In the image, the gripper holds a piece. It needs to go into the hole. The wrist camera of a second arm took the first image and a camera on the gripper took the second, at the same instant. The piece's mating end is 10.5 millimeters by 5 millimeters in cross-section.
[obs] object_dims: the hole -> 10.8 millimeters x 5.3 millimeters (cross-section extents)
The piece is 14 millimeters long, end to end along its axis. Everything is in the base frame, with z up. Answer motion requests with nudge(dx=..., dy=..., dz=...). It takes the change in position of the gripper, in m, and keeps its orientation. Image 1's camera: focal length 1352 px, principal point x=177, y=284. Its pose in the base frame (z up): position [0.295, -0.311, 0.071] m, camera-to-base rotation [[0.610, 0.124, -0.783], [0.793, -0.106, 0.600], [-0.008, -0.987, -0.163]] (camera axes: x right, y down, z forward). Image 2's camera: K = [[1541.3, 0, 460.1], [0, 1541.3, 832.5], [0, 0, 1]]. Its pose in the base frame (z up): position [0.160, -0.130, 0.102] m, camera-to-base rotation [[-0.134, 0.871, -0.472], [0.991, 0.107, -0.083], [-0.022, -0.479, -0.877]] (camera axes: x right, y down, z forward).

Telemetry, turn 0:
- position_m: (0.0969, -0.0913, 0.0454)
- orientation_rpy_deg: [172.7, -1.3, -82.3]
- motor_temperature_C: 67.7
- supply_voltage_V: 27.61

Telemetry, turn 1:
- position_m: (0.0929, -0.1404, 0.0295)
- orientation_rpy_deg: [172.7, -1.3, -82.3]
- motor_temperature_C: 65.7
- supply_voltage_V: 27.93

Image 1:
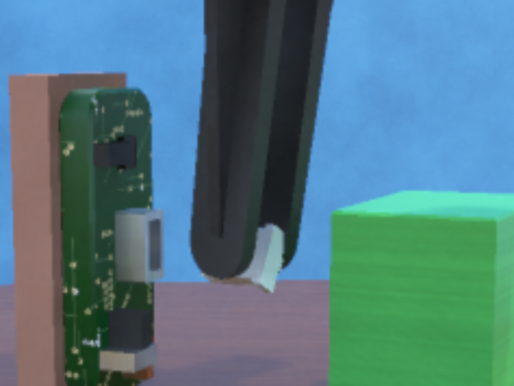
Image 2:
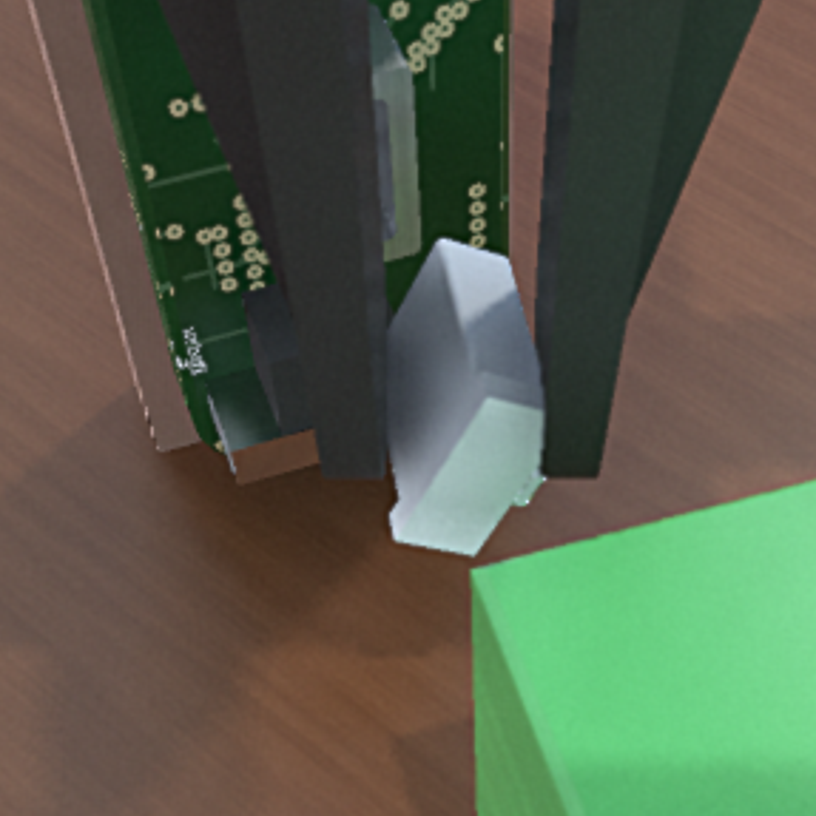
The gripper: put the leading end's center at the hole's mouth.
nudge(dx=-0.0099, dy=-0.0068, dz=0.0012)
